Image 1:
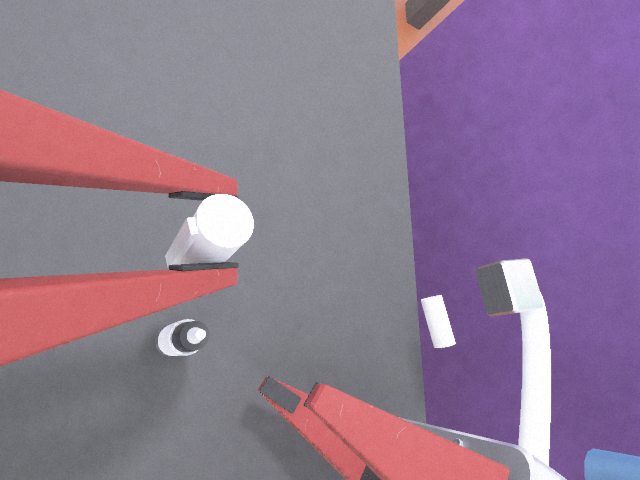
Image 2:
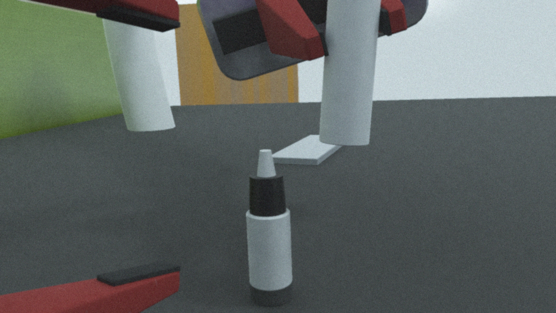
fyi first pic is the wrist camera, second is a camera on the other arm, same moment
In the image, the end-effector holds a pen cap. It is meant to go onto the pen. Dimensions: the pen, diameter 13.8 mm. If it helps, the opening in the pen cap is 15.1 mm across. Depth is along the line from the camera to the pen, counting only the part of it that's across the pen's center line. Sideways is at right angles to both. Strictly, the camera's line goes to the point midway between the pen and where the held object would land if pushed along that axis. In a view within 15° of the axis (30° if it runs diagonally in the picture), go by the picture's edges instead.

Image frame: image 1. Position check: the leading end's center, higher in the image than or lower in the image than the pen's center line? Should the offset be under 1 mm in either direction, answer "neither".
higher

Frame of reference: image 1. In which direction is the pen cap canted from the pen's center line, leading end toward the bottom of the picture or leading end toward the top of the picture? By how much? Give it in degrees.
5 degrees down

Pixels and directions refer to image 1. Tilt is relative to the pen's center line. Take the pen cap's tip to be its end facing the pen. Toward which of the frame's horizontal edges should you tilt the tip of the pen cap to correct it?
Toward the top edge
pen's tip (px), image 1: (200, 334)
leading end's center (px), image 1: (190, 265)
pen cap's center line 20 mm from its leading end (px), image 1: (202, 250)
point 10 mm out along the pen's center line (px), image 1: (207, 333)
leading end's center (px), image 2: (343, 142)
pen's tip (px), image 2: (265, 150)
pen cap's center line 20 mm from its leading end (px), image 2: (347, 87)
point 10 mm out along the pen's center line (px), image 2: (264, 122)
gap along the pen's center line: 1.4 mm
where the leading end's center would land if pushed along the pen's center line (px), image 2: (343, 146)
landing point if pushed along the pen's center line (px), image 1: (189, 265)
